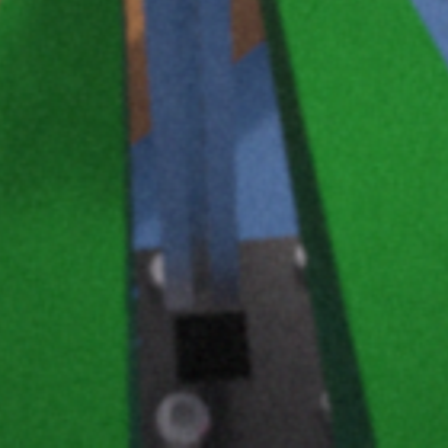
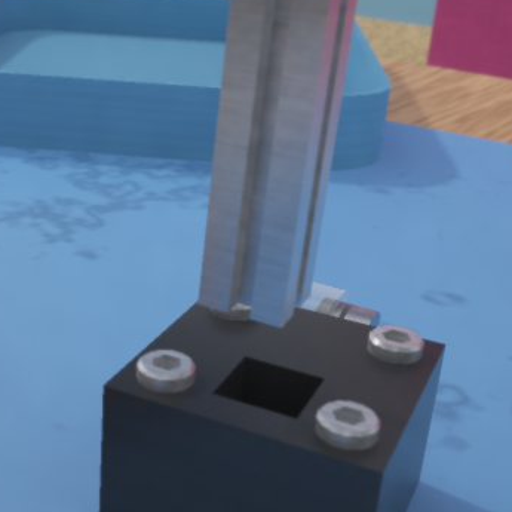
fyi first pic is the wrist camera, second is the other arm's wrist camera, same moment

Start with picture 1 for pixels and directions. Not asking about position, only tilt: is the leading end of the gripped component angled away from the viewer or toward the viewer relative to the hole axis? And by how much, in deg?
1° away

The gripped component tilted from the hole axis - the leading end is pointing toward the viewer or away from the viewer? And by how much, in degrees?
1° away

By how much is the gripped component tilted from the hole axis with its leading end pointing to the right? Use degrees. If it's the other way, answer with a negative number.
-1

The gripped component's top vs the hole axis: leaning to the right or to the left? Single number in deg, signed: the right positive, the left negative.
1

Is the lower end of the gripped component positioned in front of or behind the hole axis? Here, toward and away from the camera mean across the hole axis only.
Behind

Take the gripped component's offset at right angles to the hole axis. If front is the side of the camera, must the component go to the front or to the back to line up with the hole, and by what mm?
To the front, 3 mm.

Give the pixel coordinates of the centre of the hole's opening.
(212, 345)

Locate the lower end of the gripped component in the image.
(200, 274)

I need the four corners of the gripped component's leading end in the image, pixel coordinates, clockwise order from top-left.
(162, 245), (232, 240), (240, 304), (165, 310)

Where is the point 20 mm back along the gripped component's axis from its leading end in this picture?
(194, 168)

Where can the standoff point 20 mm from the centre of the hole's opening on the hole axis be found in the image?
(204, 243)

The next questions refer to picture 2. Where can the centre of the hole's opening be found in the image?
(269, 385)

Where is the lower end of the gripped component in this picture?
(255, 299)

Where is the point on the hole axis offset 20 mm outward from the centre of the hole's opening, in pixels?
(287, 229)

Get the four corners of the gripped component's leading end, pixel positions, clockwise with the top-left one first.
(197, 303), (231, 274), (310, 295), (281, 327)

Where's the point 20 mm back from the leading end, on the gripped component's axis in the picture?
(277, 130)

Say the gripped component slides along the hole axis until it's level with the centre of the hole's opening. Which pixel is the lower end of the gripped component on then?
(246, 383)

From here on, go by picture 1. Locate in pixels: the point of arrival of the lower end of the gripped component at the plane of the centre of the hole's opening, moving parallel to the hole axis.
(204, 329)

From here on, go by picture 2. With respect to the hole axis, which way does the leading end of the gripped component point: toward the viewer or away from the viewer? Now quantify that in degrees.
1° toward

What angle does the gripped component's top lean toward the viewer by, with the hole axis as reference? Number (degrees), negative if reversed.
-1
